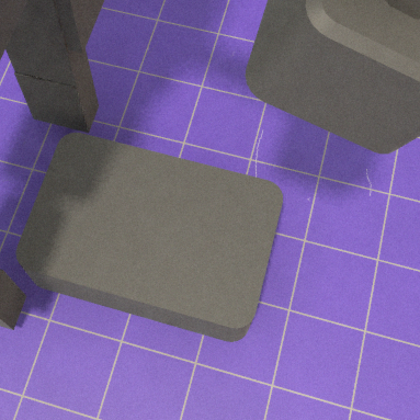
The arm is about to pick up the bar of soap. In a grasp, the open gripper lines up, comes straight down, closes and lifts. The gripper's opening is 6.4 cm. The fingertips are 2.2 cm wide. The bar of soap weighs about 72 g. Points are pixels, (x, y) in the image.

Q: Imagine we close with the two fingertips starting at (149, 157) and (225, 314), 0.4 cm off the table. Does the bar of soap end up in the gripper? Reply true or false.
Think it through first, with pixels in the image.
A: Way in: a finger hits the bar of soap at (118, 144).
Answer: false
